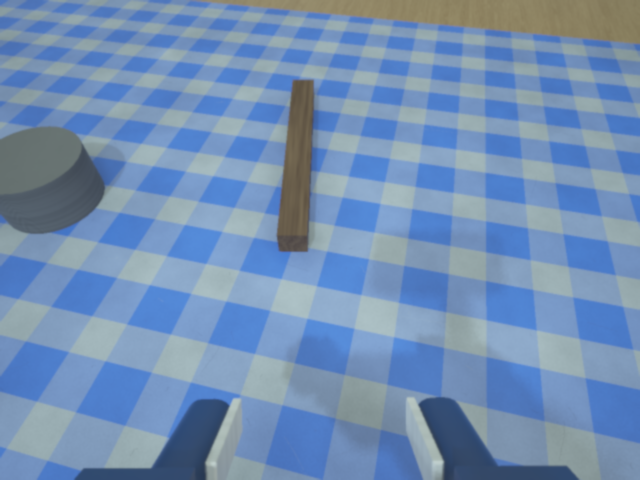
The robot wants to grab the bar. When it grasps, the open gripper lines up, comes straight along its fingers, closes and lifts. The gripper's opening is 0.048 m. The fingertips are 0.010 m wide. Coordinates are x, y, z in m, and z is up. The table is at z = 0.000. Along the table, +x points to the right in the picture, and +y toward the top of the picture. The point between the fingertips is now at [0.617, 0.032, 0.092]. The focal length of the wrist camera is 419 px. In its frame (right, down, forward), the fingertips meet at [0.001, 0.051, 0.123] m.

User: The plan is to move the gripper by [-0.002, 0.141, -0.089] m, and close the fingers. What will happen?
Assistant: A finger hits the bar on the way in.

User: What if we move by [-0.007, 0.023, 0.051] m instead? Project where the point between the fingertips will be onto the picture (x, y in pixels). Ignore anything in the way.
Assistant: [294, 246]
